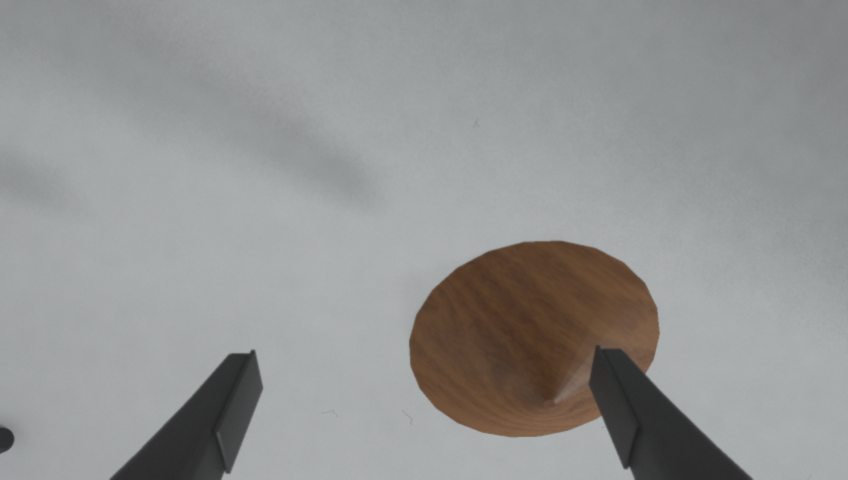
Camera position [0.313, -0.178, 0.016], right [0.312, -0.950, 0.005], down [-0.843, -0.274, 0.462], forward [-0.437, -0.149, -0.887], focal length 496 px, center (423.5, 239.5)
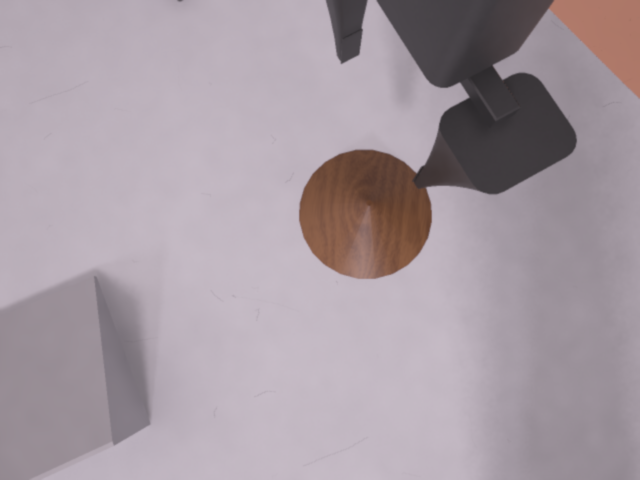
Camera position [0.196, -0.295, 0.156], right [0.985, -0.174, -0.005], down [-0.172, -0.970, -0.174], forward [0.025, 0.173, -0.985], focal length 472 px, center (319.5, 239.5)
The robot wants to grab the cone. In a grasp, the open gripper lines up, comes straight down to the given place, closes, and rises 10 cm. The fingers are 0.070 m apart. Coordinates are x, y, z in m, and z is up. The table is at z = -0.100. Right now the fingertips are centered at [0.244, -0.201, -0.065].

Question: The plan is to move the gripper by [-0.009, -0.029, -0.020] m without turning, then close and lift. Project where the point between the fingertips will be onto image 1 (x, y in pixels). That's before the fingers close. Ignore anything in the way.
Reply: [520, 365]

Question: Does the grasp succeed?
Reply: No

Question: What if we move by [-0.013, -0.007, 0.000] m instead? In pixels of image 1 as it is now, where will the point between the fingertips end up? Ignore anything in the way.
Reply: [435, 417]

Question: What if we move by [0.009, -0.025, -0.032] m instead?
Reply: [522, 282]

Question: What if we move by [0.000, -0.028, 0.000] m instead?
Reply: [546, 395]

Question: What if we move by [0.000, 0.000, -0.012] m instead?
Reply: [425, 331]

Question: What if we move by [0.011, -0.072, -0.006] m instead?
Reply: [734, 388]
